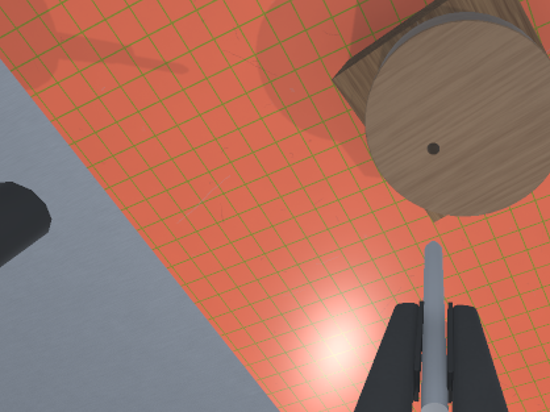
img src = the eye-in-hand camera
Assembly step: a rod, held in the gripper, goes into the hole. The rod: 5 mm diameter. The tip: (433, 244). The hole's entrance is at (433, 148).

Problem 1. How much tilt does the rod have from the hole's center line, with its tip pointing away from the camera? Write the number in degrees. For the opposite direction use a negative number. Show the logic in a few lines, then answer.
If it were straight, the rod would be seen about 31° from end-on
It's seen about 31° from end-on
Its tail end leans 31 - 31 = 0°
Final answer: 0

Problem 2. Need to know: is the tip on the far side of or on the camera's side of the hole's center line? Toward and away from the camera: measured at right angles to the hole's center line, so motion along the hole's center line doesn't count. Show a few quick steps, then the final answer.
Tip at (433, 244), hole at (433, 148)
Gap along the axis ≈ 67.7 mm
Pushed straight in, it lands at (435, 156)
Its miss has a component of 8.0 px away from the camera
Scale that way ≈ 2.33 px/mm
Offset = 8.0 / 2.33 = 3.4 mm
Final answer: far side

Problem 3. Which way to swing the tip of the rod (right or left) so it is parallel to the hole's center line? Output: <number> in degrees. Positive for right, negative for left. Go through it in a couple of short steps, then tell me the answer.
Tip at (433, 244)
50 mm back along its center line: (434, 376)
If it were straight, that would be at (430, 379)
The difference has a component of 4.2 px right
At about 5.15 px/mm, that's 4.2 / 5.15 = 0.8 mm
Its tail end leans asin(0.8 / 50) = 1° that way, so its tip points left
Final answer: 1
